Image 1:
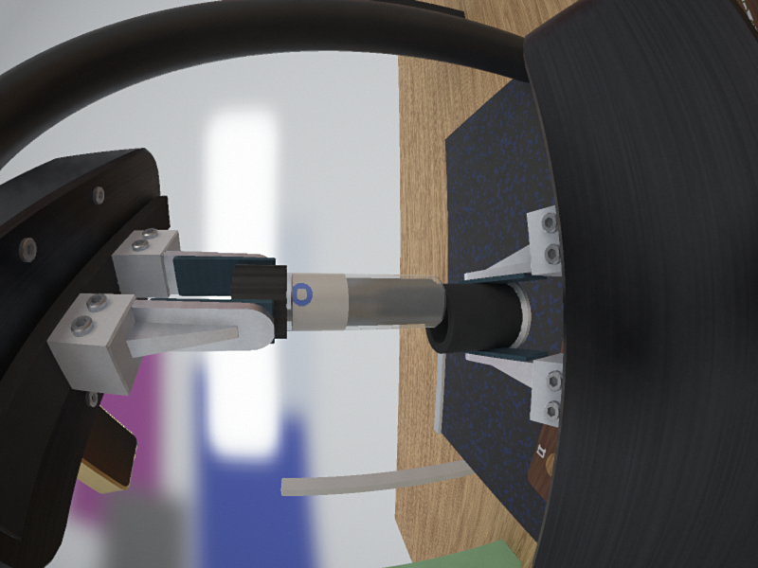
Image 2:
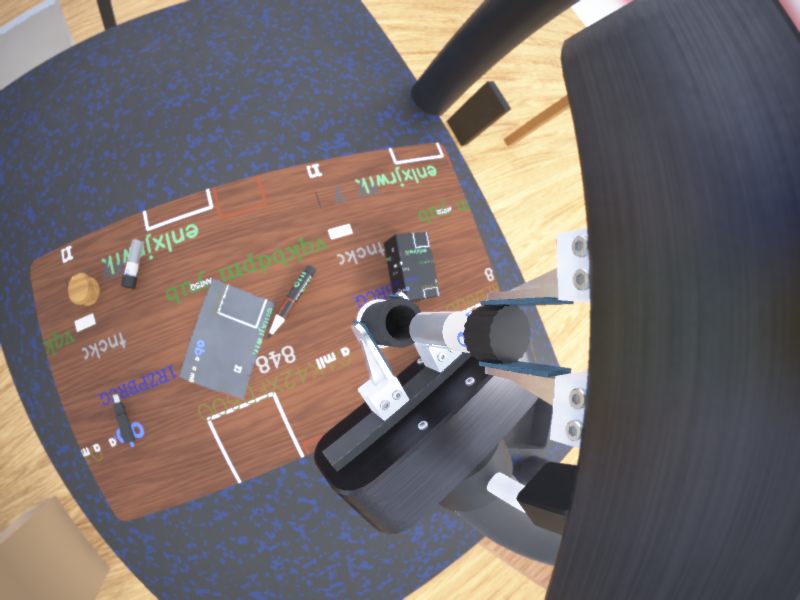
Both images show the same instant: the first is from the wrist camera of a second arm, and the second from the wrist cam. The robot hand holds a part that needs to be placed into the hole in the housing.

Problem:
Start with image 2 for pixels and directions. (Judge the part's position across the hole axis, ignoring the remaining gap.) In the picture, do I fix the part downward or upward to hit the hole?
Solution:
Fix it upward in the picture.

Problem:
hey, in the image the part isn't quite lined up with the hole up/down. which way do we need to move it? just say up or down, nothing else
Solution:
up

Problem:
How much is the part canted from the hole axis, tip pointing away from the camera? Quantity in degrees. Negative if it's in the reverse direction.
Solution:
-2

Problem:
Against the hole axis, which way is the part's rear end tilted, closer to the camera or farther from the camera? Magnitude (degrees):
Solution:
Farther, 2°

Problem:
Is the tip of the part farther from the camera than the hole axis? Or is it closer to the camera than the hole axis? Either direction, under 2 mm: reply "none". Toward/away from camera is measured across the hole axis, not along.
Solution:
Farther

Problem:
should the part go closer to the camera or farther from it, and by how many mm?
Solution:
closer to the camera, 8 mm

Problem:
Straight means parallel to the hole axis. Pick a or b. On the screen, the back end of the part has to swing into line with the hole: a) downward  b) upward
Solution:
b

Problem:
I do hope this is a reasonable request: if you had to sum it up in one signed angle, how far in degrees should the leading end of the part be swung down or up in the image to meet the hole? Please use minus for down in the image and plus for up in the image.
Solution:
-3°
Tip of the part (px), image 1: [435, 301]
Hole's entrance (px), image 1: [436, 318]
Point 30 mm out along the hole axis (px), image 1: [339, 321]
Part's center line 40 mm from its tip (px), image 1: [290, 301]
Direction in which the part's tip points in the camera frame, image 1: [0.96, 0.01, 0.29]
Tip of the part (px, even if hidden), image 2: [423, 328]
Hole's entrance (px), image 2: [402, 322]
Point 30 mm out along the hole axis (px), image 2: [437, 320]
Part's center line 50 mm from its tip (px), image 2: [502, 334]
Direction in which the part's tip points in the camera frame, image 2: [-0.45, 0.04, 0.89]
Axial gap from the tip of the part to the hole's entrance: 0.4 cm
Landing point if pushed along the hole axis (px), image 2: [419, 328]
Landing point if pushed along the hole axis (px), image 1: [446, 301]

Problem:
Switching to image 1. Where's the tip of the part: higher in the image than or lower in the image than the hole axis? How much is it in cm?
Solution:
Higher, 0.5 cm

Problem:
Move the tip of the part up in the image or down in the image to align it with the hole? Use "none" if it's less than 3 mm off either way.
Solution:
Down
